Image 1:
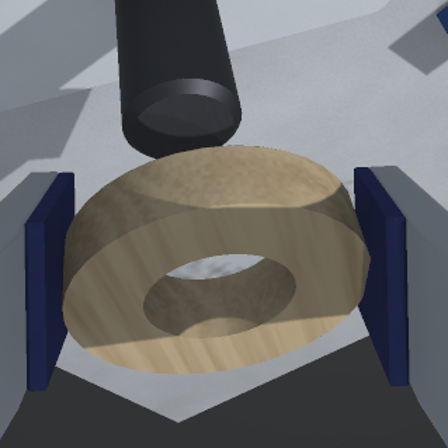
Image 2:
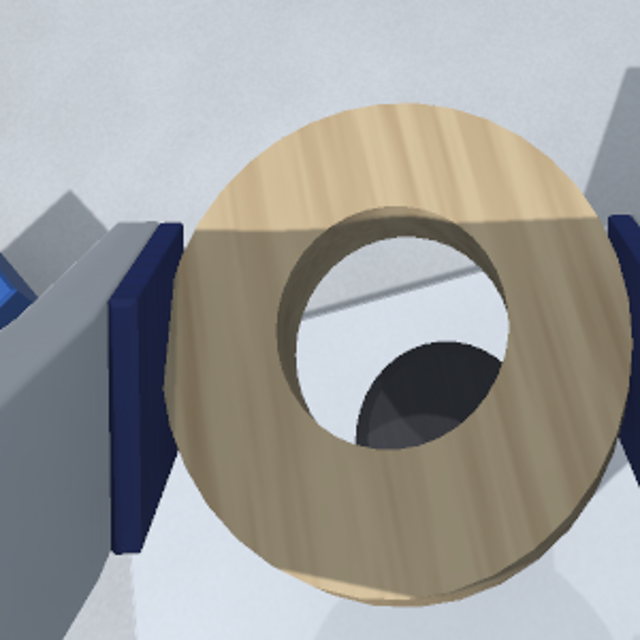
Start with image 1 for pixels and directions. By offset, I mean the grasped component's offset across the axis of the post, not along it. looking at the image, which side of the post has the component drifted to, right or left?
right
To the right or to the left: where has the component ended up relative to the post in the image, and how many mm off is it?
To the right, 1.7 mm
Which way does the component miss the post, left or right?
right
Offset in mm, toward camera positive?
-5.1 mm
